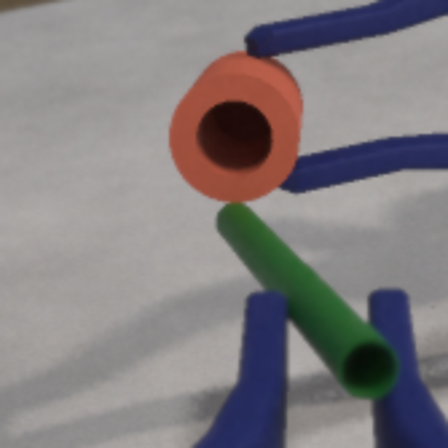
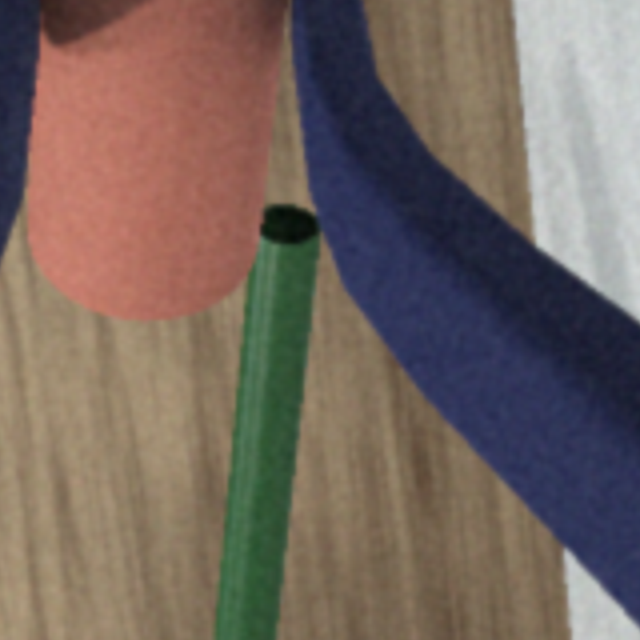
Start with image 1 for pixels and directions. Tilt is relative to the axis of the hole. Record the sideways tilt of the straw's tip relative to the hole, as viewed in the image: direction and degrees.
Left, 11°

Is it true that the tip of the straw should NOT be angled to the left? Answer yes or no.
yes

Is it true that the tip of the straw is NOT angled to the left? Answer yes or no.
no

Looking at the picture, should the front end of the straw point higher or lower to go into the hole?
higher

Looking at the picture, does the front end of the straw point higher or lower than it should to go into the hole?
lower

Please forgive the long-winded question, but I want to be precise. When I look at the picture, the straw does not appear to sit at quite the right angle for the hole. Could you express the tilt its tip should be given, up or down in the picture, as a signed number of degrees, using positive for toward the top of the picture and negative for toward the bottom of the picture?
+2°

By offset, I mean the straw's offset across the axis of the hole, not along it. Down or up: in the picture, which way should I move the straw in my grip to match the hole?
up
